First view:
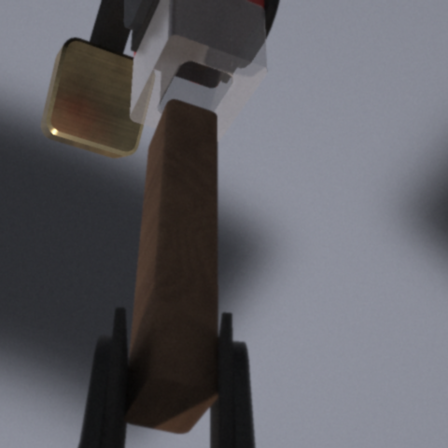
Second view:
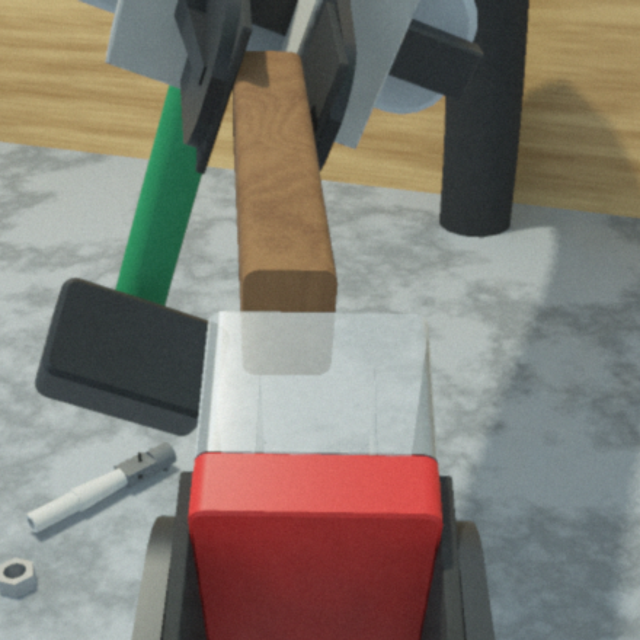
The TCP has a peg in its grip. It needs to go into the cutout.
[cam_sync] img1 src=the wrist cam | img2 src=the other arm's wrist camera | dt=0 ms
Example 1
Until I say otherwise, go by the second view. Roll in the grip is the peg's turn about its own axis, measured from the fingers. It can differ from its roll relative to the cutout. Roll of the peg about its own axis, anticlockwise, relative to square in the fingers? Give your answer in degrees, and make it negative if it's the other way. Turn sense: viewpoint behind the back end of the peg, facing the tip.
-18
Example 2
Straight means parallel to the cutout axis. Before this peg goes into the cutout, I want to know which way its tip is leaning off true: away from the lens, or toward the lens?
Toward the lens
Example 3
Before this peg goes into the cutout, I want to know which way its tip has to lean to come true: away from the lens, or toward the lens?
Away from the lens
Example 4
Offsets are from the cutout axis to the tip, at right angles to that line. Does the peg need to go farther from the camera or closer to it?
Closer to the camera, by 1 mm.
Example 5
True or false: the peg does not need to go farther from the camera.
True
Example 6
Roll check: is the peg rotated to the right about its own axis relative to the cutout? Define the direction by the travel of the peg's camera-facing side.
Yes
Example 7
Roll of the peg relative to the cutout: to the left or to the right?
Right
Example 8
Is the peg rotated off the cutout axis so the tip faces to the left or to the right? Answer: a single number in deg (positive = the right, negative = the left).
5
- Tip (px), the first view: (182, 134)
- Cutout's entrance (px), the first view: (195, 95)
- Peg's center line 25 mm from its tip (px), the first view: (177, 223)
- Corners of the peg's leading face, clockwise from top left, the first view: (169, 96), (220, 113), (193, 168), (146, 153)
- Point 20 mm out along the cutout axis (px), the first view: (194, 171)
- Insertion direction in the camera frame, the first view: [0.02, -0.91, 0.42]
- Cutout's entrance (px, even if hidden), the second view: (317, 401)
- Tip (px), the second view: (288, 325)
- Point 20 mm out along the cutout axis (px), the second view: (319, 273)
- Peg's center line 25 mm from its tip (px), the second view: (278, 216)
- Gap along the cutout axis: 1.3 cm
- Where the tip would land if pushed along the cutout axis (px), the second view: (285, 408)
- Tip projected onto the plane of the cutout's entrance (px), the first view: (183, 86)
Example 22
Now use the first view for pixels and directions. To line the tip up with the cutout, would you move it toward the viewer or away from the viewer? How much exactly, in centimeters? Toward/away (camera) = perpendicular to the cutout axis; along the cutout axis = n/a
0.3 cm away
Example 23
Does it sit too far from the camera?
No.
